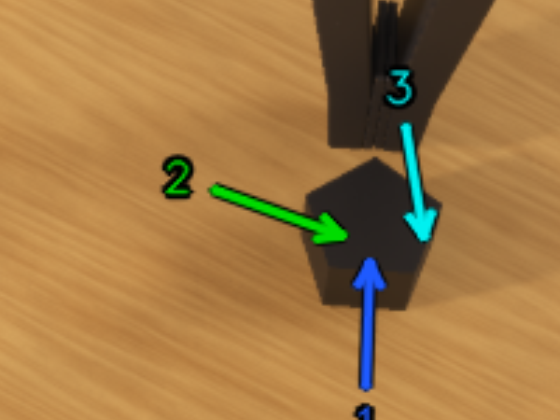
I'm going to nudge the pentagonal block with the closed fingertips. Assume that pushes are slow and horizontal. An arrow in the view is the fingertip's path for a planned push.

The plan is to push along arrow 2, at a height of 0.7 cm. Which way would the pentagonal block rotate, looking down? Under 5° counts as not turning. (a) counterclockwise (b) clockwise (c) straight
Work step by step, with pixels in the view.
The push goes from (214, 189) to (341, 235).
In the view, it goes mostly right.
The center of mass is at (369, 238). Projected to the push's height, it's at (368, 244).
The push's line passes through the center of mass.
Pushing right, through the center of mass, slides it with almost no turn.
Answer: c
